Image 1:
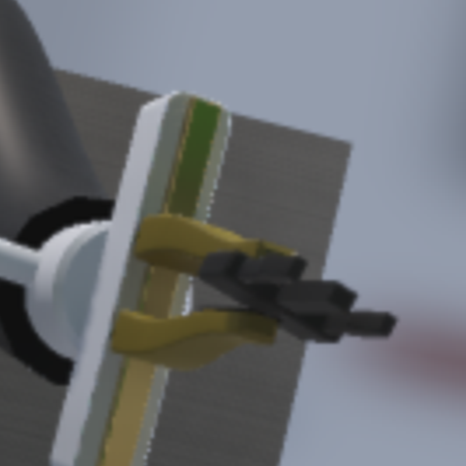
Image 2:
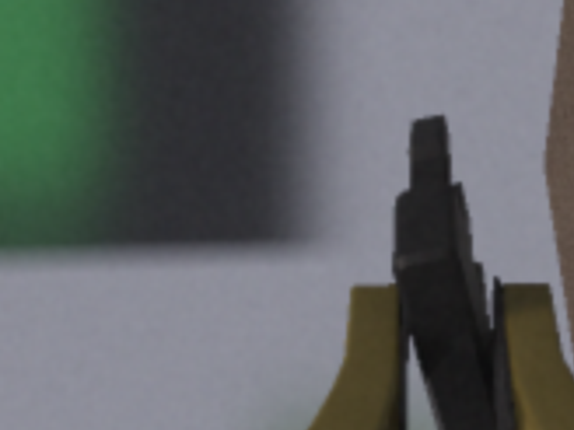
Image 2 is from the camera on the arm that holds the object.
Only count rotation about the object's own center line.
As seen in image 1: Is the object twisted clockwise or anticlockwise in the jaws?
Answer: clockwise
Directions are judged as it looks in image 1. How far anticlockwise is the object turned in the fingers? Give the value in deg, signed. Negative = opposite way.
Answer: -14
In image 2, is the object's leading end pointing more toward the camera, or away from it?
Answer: away
